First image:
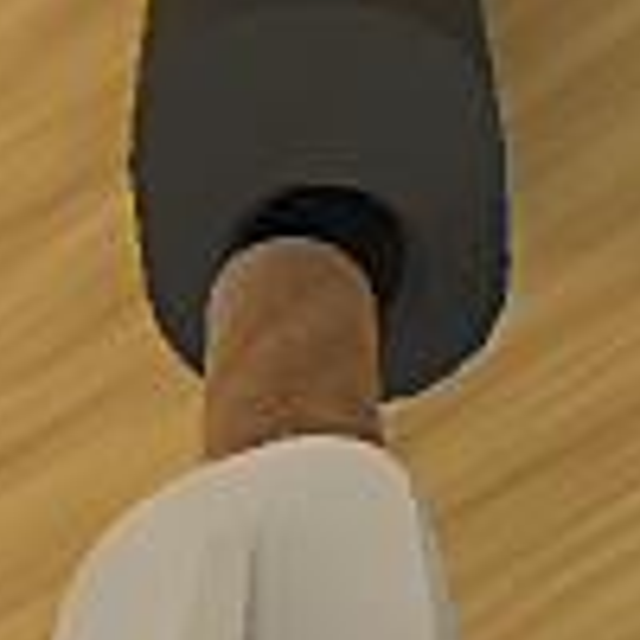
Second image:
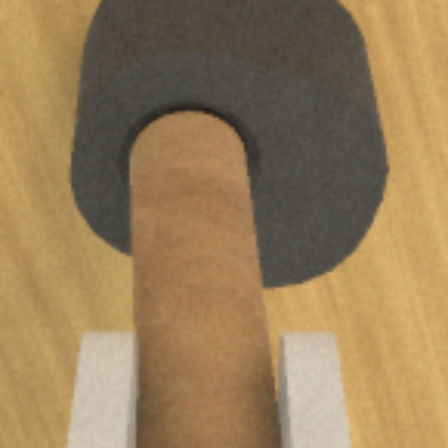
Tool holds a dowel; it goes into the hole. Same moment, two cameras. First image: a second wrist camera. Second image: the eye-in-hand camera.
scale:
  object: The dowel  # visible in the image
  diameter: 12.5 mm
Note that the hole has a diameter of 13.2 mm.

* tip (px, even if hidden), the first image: (291, 300)
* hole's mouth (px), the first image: (325, 267)
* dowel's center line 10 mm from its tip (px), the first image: (291, 365)
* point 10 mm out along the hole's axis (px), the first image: (326, 336)
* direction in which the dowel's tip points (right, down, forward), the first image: [0.01, -0.44, 0.90]
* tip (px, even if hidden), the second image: (187, 153)
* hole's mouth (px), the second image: (189, 163)
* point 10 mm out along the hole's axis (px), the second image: (189, 211)
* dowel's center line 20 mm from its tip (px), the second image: (195, 258)
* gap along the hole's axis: 3 mm
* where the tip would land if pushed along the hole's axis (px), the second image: (187, 141)
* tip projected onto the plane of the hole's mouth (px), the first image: (292, 282)

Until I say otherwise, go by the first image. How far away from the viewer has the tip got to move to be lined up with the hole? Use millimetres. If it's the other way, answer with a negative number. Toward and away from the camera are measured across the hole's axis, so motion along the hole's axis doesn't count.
-1

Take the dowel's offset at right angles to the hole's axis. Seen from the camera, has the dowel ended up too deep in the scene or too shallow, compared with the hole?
Too deep

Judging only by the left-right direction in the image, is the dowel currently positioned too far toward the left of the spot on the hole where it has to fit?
Yes

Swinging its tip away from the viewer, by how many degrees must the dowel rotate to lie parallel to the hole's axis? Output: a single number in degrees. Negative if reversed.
-2.3

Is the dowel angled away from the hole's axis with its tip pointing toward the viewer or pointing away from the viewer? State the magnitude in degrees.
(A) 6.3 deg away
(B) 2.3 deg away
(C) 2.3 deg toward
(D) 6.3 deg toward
B
